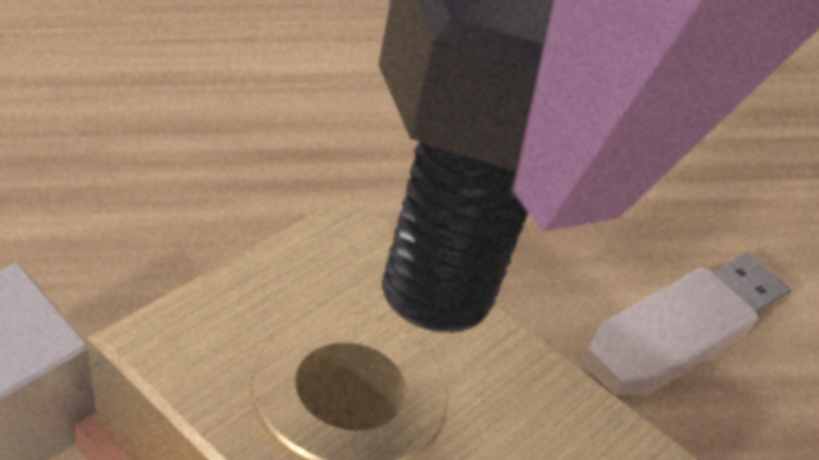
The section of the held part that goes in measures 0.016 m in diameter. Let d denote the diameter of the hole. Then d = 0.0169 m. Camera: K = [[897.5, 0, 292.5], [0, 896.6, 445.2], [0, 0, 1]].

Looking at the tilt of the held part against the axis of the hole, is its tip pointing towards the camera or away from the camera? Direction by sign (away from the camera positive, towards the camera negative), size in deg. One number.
-2
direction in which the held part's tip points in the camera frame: [-0.11, 0.60, 0.79]
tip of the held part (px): (436, 295)
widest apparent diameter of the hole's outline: 113 px
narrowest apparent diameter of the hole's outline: 86 px
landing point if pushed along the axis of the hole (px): (412, 367)
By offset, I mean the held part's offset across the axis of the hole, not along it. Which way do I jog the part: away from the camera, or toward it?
toward
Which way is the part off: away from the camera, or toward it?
away
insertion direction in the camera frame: [-0.10, 0.57, 0.81]
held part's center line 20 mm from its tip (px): (475, 174)
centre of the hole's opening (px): (351, 385)
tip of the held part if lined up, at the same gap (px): (368, 313)
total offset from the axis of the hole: 10.6 mm
